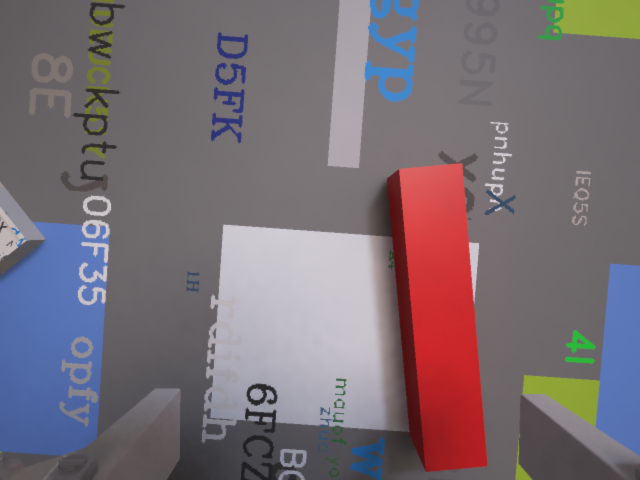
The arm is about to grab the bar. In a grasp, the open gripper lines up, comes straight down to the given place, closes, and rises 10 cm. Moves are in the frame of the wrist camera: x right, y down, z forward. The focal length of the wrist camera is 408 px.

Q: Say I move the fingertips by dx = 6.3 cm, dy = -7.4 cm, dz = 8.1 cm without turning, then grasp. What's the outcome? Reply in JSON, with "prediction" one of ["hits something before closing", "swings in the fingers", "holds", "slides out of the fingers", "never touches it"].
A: {"prediction": "holds"}
